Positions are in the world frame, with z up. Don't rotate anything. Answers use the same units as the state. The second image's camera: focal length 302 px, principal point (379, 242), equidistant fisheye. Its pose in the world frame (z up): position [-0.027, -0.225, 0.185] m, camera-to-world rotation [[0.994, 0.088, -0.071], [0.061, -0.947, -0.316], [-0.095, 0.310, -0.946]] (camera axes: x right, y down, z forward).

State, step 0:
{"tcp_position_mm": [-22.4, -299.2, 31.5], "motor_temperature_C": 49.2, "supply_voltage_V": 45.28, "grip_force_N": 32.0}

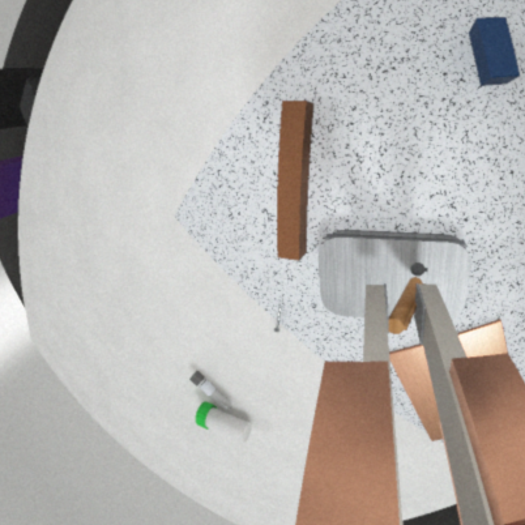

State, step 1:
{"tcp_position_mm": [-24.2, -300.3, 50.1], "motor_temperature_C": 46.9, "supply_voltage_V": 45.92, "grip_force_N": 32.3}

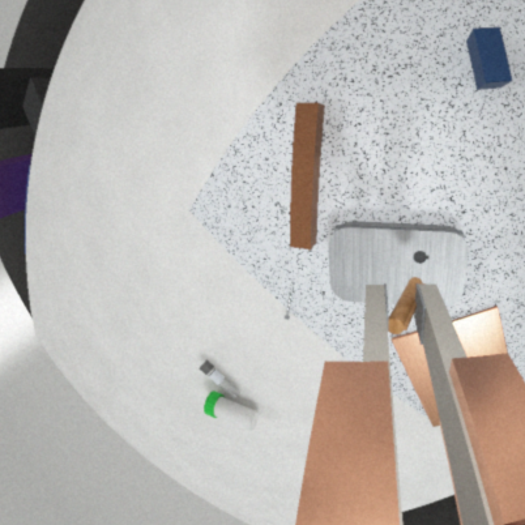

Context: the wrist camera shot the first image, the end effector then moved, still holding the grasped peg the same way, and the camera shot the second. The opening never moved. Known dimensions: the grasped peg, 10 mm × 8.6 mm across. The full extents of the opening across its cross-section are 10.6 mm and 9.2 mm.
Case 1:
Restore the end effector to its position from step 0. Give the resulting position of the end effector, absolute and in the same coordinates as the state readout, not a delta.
[-22.4, -299.2, 31.5]
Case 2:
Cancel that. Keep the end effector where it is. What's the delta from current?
[0.0, 0.0, 0.0]
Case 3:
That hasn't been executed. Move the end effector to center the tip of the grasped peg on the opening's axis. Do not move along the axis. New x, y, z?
[-21.4, -295.3, 50.1]
